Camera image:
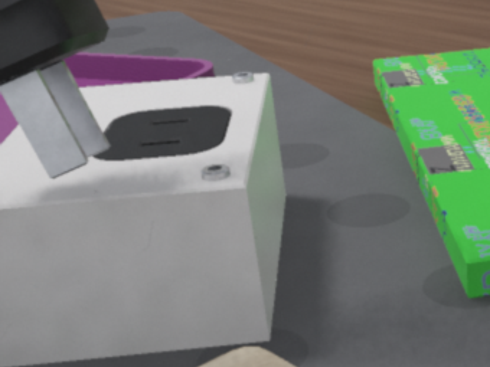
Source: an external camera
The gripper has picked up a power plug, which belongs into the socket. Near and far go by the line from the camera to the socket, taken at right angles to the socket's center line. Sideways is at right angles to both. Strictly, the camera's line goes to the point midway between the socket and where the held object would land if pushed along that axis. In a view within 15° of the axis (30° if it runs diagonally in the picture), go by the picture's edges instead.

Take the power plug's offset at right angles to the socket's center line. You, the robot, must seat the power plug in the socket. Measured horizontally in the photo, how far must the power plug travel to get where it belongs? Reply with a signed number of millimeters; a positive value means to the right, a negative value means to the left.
+14.9 mm

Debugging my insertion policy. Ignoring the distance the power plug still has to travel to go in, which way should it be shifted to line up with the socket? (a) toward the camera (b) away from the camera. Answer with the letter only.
b

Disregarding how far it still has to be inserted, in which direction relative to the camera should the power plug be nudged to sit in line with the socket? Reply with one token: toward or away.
away

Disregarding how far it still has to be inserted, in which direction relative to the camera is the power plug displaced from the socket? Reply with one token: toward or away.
toward

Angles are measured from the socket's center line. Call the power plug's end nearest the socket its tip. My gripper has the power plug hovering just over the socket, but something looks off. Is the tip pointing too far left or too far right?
Too far right.

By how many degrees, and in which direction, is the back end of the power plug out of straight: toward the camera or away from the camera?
14.0°, away from the camera
